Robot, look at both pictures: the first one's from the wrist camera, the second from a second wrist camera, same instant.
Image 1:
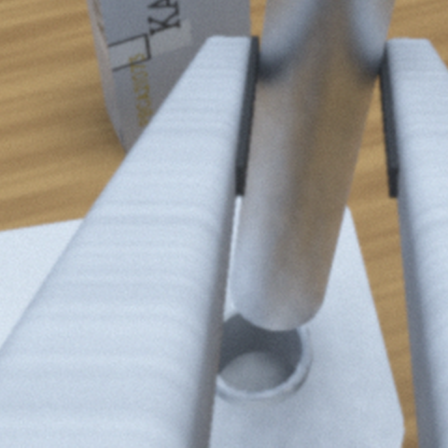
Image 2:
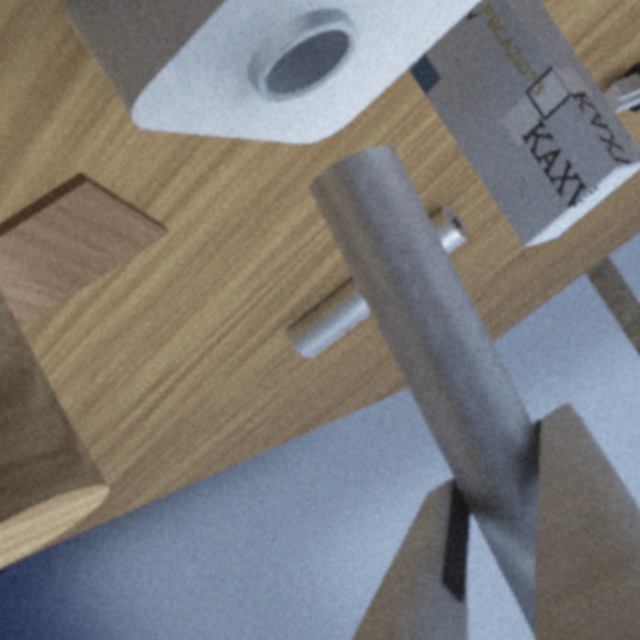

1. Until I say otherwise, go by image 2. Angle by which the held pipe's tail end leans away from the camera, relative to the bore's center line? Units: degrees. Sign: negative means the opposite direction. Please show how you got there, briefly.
If it were straight, the held pipe would be seen about 71° from end-on
It's seen about 73° from end-on
Its tail end leans 73 - 71 = 2° farther from the camera, so its tip points closer to the camera
Answer: 2
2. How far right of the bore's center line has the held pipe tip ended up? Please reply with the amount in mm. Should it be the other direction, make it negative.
-4.0
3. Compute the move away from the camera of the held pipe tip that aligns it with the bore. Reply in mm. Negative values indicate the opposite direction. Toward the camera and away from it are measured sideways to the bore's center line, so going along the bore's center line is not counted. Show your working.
Image 2: tip at (352, 170), bore at (310, 65)
Image 1: tip at (277, 287), bore at (256, 347)
Let g be the gap along the axis, d the offset away from image 2's camera, and s the offset to the right in image 2
s ≈ -4.0 mm
In image 2 it looks 18.7 mm out along the axis: 0.91 g + 0.42 d = 18.7
In image 1 it looks 10.2 mm out along the axis: 0.48 g + 0.83 d + 0.27 s = 10.2
Solving: g = 19.5 mm, d = 2.3 mm
Answer: -2.3
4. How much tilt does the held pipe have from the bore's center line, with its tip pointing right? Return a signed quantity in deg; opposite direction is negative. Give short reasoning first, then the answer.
Tip at (352, 170)
50 mm back along its center line: (476, 415)
If it were straight, that would be at (502, 400)
The difference has a component of 30.3 px left
At about 5.52 px/mm, that's 30.3 / 5.52 = 5.5 mm
Its tail end leans asin(5.5 / 50) = 6° that way, so its tip points right
Answer: 6
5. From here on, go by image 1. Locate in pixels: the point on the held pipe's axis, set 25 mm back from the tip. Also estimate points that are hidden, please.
(292, 207)
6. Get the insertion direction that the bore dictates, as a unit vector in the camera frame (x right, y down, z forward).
[-0.02, 0.70, 0.71]
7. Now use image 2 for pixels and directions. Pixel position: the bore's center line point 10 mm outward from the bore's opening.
(339, 111)
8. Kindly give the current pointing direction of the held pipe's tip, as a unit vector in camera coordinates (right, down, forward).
[-0.45, -0.89, 0.01]
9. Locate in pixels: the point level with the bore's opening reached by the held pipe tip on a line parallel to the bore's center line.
(294, 81)
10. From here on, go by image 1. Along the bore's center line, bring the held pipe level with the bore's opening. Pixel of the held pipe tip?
(279, 341)
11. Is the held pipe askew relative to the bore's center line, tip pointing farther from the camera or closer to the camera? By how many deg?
1° farther
